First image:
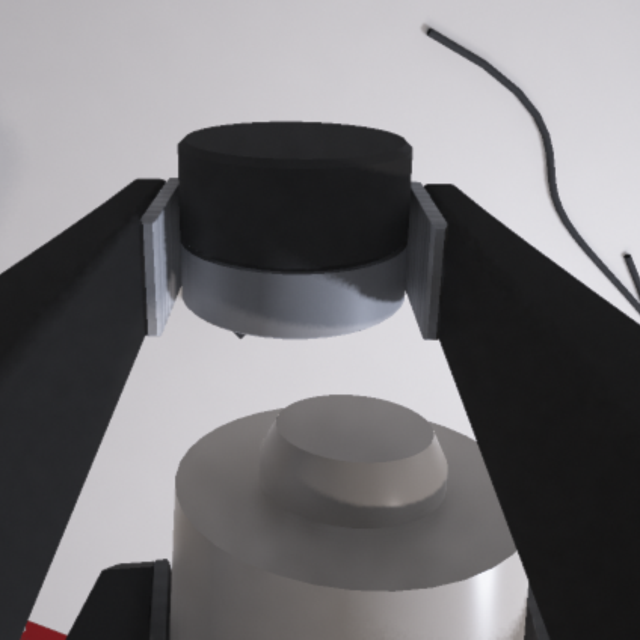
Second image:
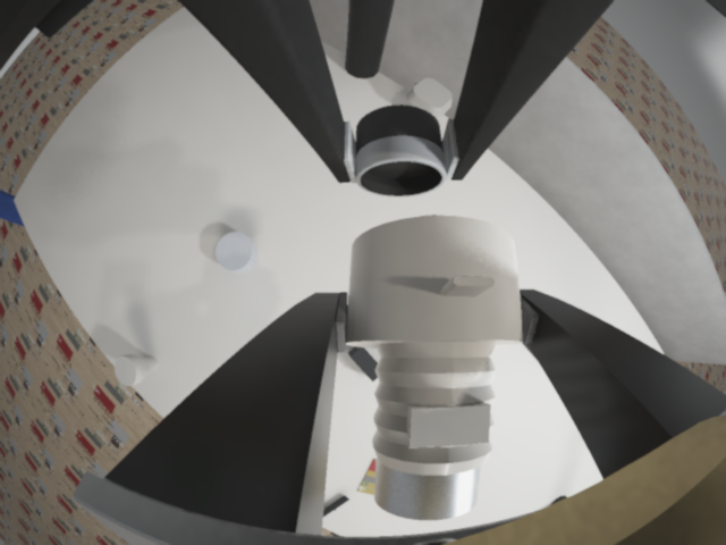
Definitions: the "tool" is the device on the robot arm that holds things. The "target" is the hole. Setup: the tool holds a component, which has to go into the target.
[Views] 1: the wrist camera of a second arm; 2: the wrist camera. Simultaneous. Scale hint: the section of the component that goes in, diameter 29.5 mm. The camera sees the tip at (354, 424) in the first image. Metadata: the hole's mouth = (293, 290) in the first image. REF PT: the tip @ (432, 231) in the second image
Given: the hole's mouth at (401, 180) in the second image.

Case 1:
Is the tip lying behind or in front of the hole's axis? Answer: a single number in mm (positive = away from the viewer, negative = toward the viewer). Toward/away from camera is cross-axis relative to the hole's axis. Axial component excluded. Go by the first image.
-3
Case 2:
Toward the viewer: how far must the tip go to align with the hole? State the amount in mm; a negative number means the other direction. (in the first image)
-3
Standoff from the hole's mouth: 21 mm
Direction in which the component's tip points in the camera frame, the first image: [0.05, -1.00, -0.08]
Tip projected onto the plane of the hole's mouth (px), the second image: (428, 176)
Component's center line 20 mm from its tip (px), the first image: (347, 545)
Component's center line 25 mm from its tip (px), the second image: (434, 302)
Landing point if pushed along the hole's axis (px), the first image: (359, 300)
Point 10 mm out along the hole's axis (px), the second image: (402, 205)
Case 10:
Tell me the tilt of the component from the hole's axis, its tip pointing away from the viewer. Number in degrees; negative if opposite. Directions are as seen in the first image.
9
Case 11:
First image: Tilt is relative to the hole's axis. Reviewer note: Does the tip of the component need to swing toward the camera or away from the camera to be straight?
The tip needs to swing 9° toward the camera.
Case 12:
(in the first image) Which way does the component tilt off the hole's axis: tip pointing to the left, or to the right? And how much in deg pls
Right, 2 degrees
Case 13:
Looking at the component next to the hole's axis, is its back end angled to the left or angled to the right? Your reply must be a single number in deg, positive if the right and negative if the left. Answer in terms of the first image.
-2
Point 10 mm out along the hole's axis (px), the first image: (292, 349)
